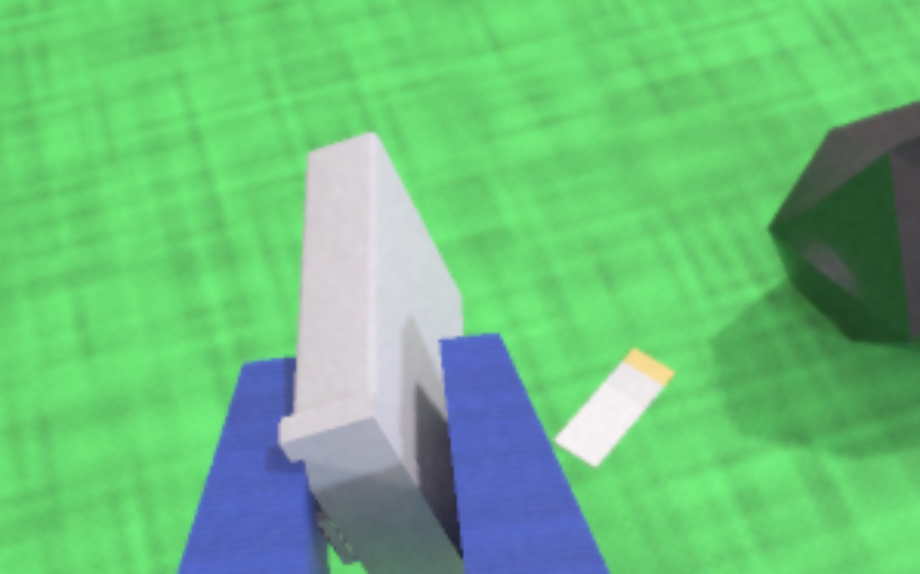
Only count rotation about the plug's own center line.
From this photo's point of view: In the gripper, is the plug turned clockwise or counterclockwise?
Counterclockwise

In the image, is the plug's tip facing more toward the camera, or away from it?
Away

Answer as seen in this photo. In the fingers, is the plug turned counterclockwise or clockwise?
Counterclockwise
